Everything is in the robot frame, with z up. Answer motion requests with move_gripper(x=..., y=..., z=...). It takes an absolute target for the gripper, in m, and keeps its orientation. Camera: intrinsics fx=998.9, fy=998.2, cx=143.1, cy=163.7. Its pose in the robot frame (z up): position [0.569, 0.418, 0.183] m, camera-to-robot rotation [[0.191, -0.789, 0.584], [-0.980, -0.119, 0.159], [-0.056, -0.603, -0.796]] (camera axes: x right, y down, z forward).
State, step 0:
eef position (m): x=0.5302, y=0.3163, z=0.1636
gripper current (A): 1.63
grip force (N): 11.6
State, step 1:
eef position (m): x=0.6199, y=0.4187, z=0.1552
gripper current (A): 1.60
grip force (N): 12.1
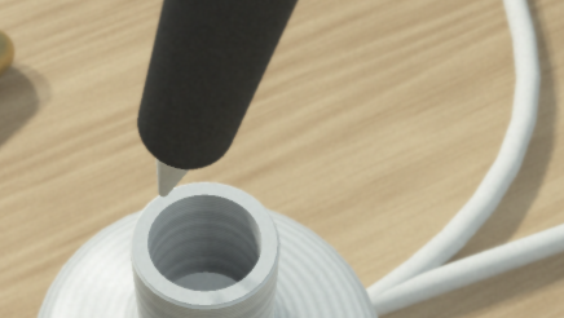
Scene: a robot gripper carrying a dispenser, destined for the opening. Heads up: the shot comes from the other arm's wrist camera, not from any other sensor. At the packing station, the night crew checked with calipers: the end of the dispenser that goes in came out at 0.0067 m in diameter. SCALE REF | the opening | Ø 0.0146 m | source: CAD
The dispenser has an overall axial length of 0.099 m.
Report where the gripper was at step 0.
x=0.5302, y=0.3163, z=0.1636

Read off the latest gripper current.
1.60 A
